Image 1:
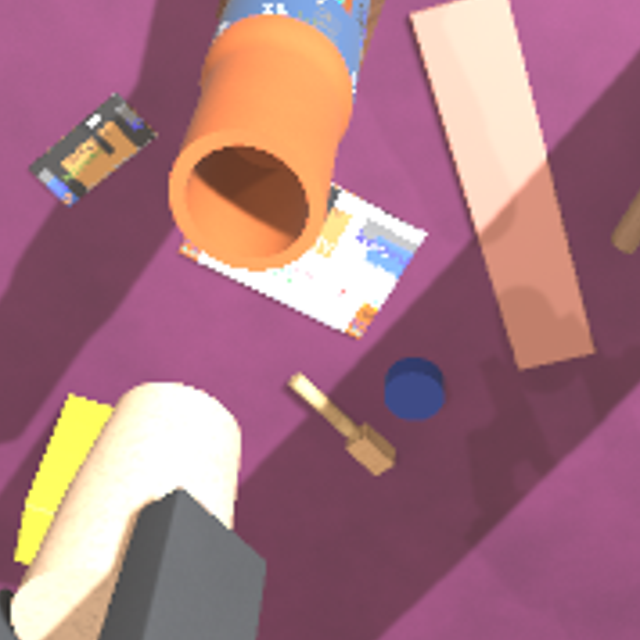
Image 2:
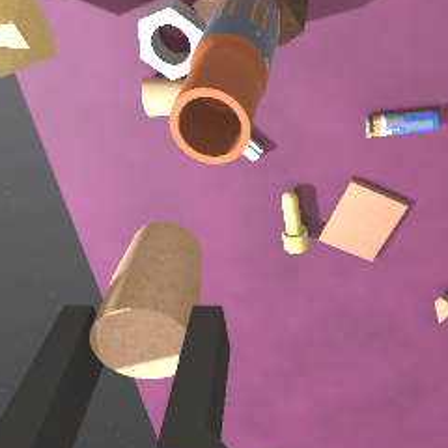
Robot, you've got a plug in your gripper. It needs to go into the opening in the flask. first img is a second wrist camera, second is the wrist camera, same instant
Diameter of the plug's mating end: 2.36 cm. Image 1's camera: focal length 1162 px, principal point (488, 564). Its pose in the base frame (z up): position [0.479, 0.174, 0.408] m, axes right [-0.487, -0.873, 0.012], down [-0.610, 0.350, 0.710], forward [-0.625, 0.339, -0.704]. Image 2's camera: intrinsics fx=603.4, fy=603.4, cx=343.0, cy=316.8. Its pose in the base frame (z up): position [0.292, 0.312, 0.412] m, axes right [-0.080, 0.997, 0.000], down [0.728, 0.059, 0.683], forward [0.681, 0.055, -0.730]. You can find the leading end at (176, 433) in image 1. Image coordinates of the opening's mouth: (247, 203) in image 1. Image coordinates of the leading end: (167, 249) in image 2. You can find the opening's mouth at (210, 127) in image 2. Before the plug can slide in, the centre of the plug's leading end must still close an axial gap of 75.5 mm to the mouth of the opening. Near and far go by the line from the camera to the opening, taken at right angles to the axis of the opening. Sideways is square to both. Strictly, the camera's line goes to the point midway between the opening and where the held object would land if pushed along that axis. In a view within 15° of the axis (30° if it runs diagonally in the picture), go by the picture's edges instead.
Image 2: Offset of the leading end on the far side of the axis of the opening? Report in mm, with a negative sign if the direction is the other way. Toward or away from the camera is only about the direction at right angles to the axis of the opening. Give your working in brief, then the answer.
Image 2: leading end at (167, 249), opening at (210, 127)
Image 1: leading end at (176, 433), opening at (247, 203)
Let g be the gap along the axis, d the offset away from image 2's camera, and s the offset to the right in image 2
s ≈ 0.1 mm
In image 2 it looks 37.3 mm out along the axis: 0.47 g + 0.88 d = 37.3
In image 1 it looks 36.0 mm out along the axis: 0.49 g - 0.76 d + 0.43 s = 36.0
Solving: g = 76.1 mm, d = 1.7 mm
So: 1.7
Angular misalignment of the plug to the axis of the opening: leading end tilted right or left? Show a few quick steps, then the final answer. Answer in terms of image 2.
Leading end at (167, 249)
30 mm back along its center line: (149, 318)
If it were straight, that would be at (142, 318)
The difference has a component of 6.5 px right
At about 4.04 px/mm, that's 6.5 / 4.04 = 1.6 mm
Its rear end leans asin(1.6 / 30) = 3° that way, so its leading end points left
So: left
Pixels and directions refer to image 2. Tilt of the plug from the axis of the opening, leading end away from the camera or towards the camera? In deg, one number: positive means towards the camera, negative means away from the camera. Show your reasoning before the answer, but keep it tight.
If it were straight, the plug would be seen about 40° from end-on
It's seen about 38° from end-on
Its rear end leans 40 - 38 = 2° towards the camera, so its leading end points away from the camera
So: -2
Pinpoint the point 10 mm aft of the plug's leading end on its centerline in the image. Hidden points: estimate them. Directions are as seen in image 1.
(162, 477)
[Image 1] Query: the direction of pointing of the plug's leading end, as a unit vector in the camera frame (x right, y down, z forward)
[0.04, -0.73, 0.68]
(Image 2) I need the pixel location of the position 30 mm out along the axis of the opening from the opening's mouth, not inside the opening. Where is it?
(196, 166)
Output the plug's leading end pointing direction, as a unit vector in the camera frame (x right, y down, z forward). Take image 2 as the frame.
[-0.06, -0.68, 0.73]
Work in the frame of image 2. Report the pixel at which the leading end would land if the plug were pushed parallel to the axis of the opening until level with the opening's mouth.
(208, 132)
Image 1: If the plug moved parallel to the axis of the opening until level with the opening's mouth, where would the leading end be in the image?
(244, 195)
